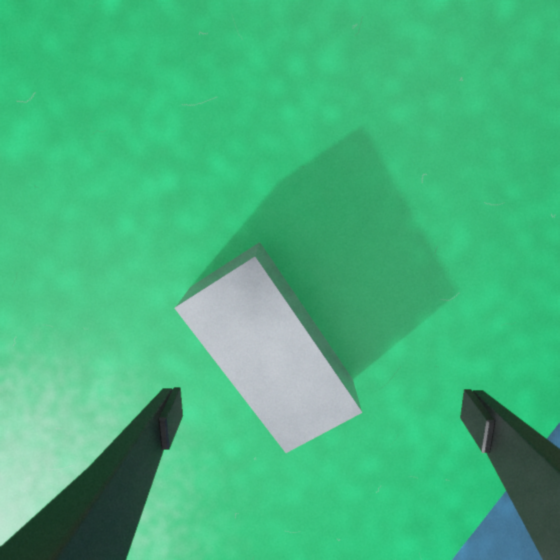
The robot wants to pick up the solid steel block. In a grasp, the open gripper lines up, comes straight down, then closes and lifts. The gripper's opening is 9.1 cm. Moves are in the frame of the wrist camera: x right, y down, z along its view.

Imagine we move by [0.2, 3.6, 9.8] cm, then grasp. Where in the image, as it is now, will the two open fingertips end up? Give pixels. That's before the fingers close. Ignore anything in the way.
[226, 415] and [389, 416]

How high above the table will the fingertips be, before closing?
1.1 cm

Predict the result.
It slips out as the fingers close.

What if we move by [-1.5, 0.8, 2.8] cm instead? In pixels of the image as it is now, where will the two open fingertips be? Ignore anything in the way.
[160, 400] and [391, 402]

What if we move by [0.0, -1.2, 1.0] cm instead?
[188, 358] and [449, 359]
